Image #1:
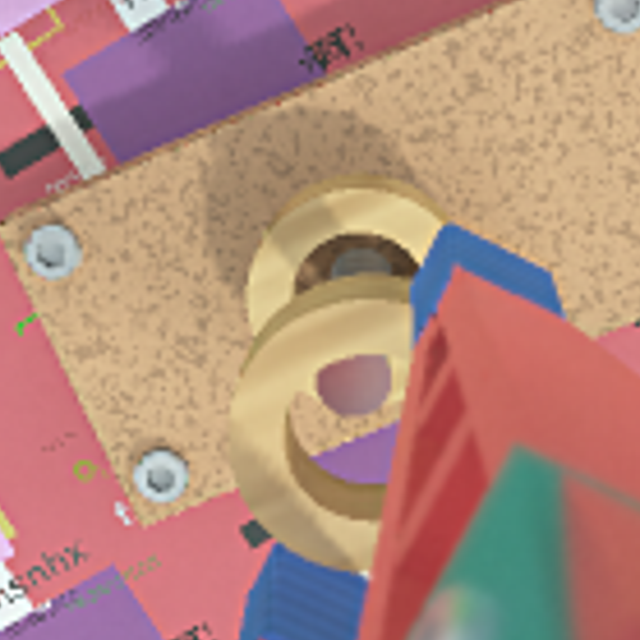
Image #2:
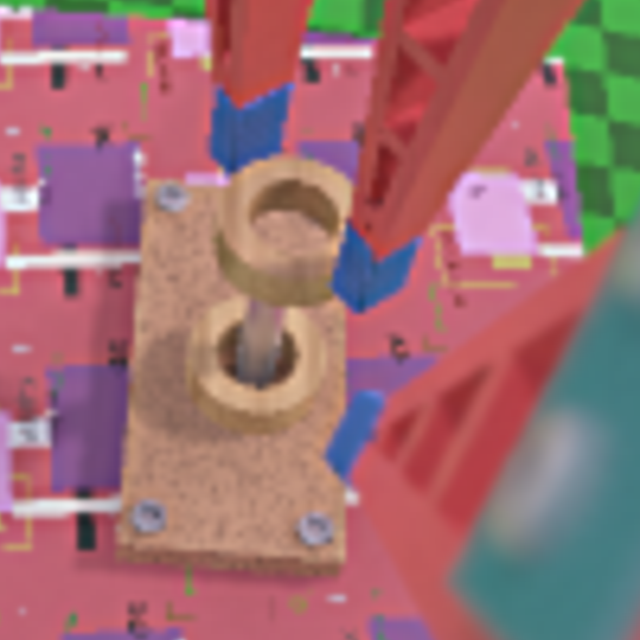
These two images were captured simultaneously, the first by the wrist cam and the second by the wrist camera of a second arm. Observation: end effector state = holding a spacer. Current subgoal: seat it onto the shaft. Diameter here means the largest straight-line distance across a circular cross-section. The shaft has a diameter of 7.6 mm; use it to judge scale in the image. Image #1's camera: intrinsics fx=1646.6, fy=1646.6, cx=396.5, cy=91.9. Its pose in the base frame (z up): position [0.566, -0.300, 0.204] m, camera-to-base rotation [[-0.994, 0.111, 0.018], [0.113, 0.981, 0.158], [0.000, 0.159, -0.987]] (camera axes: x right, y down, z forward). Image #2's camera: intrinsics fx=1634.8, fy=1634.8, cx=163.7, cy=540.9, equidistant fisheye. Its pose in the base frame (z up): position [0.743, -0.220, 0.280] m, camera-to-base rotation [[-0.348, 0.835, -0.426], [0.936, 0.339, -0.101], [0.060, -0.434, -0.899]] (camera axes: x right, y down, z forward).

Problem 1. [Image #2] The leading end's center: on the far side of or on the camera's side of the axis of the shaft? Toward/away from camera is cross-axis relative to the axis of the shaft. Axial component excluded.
Far side

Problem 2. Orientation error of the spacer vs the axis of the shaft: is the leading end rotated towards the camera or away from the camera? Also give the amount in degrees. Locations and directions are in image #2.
0 degrees

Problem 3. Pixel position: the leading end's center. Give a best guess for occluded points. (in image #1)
(372, 405)

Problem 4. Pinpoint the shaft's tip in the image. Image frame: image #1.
(353, 380)

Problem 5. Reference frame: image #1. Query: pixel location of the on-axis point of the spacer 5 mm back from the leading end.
(371, 423)

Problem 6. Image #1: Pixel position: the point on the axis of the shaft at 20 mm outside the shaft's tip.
(347, 457)

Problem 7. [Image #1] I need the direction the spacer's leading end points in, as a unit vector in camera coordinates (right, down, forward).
[0.00, -0.16, 0.99]

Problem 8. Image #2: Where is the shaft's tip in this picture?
(275, 266)

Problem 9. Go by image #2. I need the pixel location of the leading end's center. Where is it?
(287, 247)

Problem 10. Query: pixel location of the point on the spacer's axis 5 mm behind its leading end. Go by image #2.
(291, 229)

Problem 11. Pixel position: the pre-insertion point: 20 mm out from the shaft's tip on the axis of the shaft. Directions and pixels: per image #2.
(289, 196)

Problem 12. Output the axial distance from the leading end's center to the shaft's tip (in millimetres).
4.2

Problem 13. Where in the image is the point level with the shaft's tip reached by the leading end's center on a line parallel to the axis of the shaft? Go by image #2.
(284, 261)

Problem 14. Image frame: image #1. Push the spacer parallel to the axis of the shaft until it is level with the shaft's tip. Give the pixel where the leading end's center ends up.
(372, 390)
